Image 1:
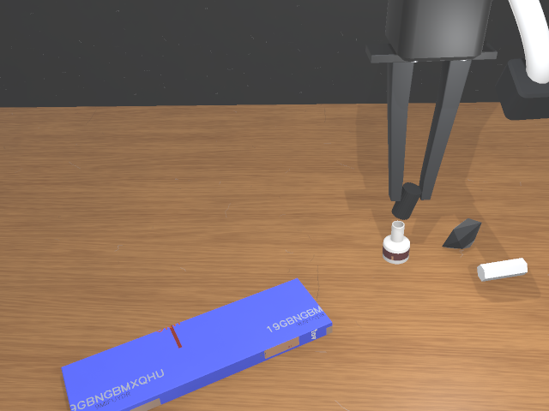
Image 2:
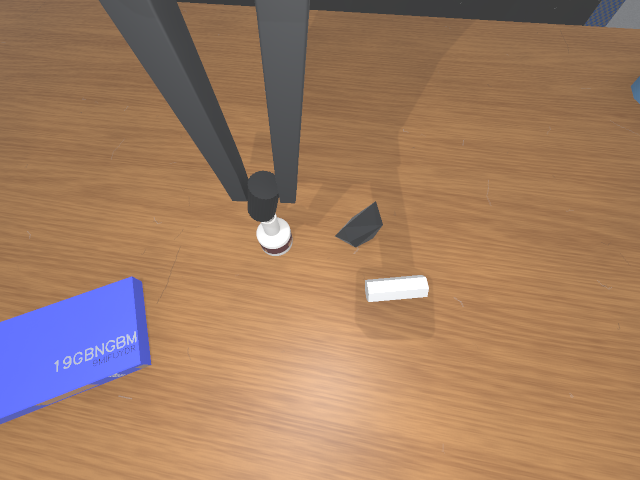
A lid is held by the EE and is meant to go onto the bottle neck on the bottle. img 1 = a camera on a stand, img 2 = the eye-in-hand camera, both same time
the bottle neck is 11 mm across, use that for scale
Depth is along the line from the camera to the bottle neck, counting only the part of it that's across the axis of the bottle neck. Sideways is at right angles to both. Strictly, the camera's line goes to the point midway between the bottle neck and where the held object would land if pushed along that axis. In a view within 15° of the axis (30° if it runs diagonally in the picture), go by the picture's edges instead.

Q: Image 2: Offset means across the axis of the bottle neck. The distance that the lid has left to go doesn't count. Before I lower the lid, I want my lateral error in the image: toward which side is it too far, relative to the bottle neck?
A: The left.

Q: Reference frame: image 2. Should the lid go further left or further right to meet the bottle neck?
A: right

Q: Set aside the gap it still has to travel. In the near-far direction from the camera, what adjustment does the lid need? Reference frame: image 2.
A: Move it farther from the camera.

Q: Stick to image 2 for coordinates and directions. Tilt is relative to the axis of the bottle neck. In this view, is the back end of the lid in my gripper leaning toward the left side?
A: No

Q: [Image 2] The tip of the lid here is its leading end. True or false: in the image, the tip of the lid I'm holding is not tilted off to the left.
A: False

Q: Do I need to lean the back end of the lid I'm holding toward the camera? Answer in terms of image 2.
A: No.

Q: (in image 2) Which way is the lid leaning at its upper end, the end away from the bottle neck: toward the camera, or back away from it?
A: Toward the camera
